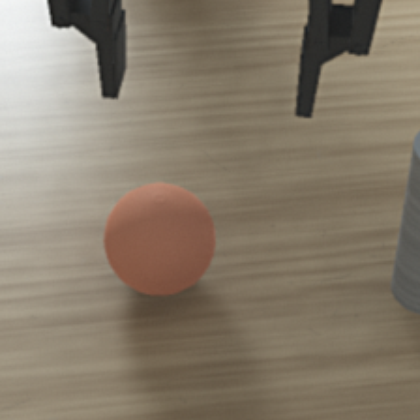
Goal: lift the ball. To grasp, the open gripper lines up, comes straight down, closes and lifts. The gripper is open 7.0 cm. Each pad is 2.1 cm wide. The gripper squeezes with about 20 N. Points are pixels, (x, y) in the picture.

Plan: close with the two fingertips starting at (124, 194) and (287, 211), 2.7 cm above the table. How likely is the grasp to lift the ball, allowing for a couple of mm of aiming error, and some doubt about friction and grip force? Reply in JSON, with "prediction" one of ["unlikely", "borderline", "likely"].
{"prediction": "unlikely"}
